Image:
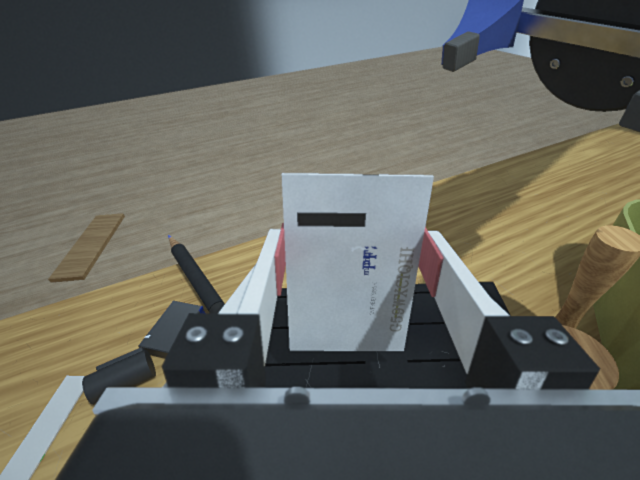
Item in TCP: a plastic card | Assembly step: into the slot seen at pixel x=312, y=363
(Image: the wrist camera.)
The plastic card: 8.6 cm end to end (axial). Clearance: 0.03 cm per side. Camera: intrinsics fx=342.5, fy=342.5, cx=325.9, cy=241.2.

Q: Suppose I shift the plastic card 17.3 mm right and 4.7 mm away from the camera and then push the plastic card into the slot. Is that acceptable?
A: No. That move goes the wrong way. Tilt the plastic card's back end 4° left and 11° toward the camera, pivoting on its lower end. Shift the plastic card 17.3 mm left and 4.7 mm away from the camera. Then push it straight in.

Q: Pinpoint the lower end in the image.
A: (346, 350)

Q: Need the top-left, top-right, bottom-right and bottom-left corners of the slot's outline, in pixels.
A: (261, 363), (363, 361), (364, 363), (261, 366)

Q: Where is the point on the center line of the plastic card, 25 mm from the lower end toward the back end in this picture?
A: (349, 309)

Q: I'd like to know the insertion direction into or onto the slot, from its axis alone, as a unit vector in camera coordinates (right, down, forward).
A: [0.05, 0.77, 0.64]

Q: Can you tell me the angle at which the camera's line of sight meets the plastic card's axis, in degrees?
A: 44°

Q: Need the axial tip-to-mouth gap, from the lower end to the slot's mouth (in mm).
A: 17.2 mm

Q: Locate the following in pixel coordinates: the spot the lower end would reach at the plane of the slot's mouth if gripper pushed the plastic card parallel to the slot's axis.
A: (347, 369)
